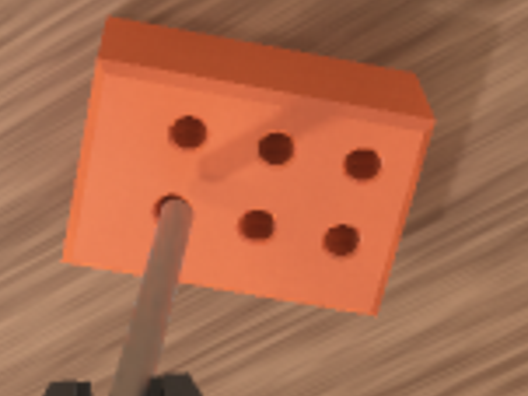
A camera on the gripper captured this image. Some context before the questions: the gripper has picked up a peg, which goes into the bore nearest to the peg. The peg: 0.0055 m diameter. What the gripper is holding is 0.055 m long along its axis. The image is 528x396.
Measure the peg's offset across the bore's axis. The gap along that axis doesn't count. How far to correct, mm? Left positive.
0.9 mm

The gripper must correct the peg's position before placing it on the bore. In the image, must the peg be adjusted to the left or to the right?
To the left

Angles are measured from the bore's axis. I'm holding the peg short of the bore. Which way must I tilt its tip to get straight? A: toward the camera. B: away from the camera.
B

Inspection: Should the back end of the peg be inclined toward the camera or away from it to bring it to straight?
The back end should be inclined 7° toward the camera.

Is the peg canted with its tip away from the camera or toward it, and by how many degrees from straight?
Tip toward the camera, 7°

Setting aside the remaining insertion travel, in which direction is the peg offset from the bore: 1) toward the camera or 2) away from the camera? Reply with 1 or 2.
1

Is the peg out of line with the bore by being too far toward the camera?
Yes

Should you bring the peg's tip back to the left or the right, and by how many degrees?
The left, 7°

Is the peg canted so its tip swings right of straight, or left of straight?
Right
